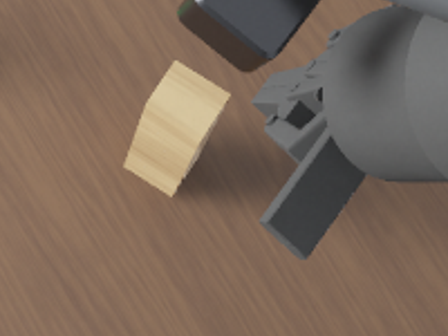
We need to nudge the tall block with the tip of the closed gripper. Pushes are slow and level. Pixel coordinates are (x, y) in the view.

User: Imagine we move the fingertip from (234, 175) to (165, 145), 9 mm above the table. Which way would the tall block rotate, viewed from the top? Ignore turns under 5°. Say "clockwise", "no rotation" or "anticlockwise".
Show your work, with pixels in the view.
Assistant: In the view, it goes mostly left.
The center of mass is at (173, 133). Projected to the push's height, it's at (162, 157).
The push's line passes above the center of mass.
Pushing left, above the center of mass, turns it counterclockwise.
Answer: anticlockwise
